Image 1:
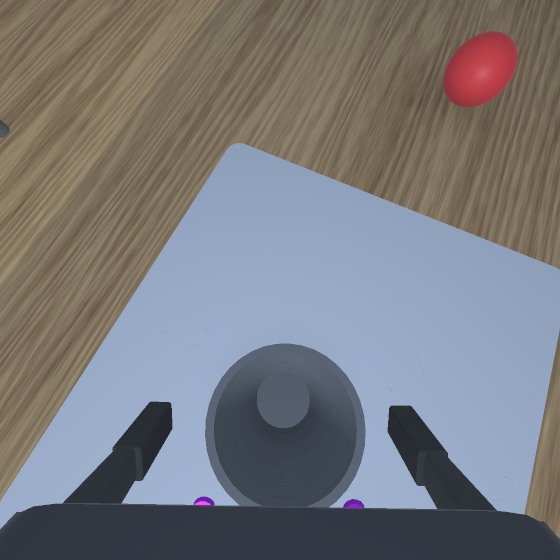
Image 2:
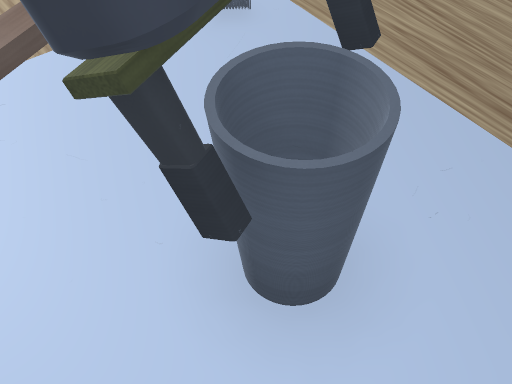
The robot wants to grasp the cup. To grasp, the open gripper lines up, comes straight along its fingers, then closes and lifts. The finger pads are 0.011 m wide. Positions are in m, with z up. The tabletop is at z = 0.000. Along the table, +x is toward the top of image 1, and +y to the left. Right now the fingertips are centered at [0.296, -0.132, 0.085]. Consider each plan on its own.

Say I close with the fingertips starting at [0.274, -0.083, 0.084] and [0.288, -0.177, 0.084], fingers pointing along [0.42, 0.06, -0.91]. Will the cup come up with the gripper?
Yes.

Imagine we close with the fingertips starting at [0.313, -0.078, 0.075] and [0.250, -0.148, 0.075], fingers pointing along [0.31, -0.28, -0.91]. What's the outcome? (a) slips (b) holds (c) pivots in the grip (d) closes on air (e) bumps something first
a

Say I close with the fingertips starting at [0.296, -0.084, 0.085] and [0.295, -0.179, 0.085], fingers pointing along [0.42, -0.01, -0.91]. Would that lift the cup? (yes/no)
yes

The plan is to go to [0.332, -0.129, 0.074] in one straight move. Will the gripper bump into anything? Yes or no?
No

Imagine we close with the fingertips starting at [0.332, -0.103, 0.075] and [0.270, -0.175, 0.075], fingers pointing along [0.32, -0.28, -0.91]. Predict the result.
It's held firmly, and lifts cleanly.
